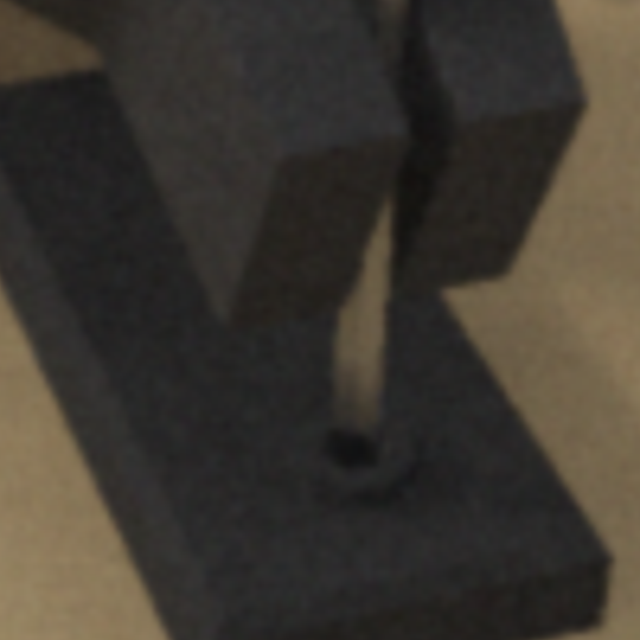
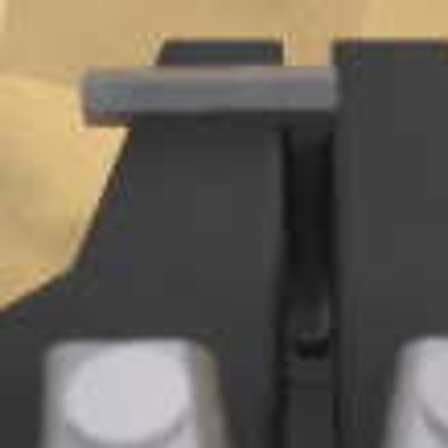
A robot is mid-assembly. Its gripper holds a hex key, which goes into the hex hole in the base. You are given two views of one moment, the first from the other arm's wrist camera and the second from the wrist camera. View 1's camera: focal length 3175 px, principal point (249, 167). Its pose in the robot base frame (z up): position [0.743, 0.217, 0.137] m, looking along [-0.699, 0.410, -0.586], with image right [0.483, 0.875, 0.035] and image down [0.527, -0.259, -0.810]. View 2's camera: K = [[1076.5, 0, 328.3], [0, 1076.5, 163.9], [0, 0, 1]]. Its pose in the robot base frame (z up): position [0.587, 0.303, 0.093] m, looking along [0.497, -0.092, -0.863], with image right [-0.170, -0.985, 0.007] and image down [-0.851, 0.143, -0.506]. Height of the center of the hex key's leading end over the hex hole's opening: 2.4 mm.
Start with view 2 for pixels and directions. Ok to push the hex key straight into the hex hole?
Yes. It's lined up and straight, so slide it straight in.
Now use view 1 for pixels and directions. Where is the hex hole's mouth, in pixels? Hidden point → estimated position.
(354, 447)
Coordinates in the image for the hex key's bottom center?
(356, 417)
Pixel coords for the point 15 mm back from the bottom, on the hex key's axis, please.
(369, 220)
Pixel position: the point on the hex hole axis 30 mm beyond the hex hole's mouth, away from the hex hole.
(383, 41)
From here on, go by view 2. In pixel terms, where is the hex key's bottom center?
(311, 326)
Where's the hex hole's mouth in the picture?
(311, 337)
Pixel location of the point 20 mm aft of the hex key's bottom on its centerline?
(308, 211)
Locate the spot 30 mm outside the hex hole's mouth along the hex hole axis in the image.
(307, 147)
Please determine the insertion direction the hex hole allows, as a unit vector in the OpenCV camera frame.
[-0.01, 0.51, 0.86]
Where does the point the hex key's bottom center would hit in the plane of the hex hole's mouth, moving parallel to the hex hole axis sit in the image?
(311, 337)
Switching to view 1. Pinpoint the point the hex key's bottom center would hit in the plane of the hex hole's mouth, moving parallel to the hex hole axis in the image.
(354, 447)
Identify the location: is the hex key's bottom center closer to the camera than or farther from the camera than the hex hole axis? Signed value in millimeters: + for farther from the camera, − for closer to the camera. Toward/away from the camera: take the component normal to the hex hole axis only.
0.0
